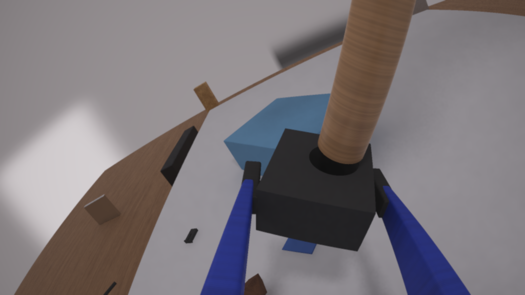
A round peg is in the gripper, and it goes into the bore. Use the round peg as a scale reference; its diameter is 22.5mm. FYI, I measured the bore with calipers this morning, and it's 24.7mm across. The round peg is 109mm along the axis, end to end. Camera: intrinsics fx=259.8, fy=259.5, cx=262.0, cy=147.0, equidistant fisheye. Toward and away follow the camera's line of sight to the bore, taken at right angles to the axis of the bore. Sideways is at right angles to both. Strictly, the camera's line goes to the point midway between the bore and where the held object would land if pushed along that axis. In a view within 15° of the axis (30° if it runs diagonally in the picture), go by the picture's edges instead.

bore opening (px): (334, 159)
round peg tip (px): (341, 147)
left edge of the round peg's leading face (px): (318, 140)
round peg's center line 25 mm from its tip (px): (356, 100)
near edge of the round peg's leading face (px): (337, 162)
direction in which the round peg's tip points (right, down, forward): [-0.09, 0.77, 0.63]
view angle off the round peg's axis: 55.0 deg
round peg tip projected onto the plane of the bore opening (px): (338, 159)
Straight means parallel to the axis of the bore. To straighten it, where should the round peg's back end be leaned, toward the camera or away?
It should be leaned away from the camera.
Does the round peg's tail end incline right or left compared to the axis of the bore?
right
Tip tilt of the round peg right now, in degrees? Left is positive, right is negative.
+5.7°
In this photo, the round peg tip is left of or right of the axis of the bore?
right
